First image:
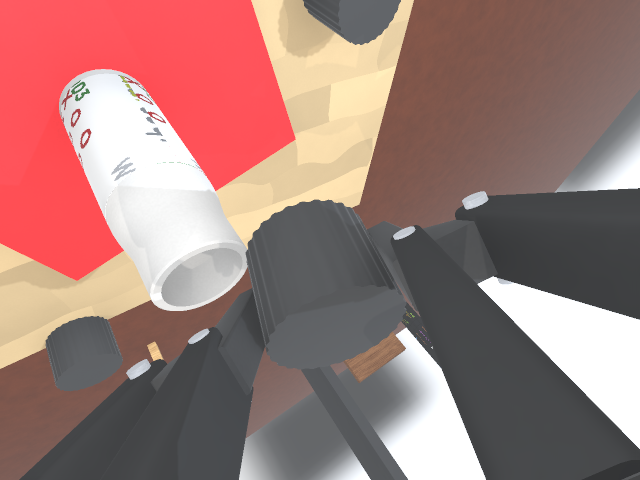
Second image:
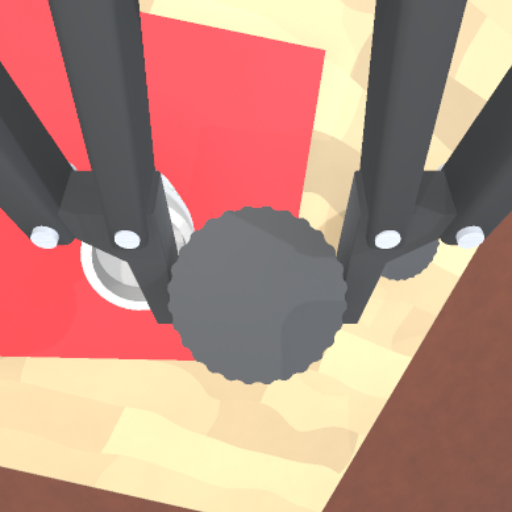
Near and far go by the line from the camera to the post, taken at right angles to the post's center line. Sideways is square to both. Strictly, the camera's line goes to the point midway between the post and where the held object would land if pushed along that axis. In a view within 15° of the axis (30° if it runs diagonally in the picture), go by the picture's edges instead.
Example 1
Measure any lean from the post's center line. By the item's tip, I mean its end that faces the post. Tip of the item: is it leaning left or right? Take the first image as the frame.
Right.
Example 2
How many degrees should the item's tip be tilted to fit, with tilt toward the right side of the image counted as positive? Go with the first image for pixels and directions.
-15°
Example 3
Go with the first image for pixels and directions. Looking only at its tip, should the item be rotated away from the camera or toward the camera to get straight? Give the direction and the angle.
Toward the camera, 11°
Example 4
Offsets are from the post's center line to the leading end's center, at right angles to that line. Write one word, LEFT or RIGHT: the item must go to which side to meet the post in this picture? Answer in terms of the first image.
LEFT
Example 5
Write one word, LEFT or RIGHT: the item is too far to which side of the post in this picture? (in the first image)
RIGHT
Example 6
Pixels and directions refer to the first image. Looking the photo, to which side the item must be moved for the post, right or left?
Left
